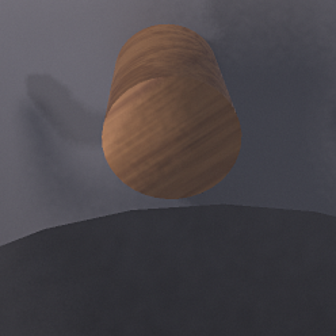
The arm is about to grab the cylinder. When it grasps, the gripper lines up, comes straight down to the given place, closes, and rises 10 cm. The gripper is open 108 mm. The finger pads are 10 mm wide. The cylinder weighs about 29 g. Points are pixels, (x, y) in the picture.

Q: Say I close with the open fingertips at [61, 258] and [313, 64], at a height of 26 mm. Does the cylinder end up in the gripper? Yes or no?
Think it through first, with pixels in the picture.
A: Way in: clear.
The fingers overlap it by 17 mm from their tips.
They only catch its edge, so the first finger pushes it aside.
Answer: No
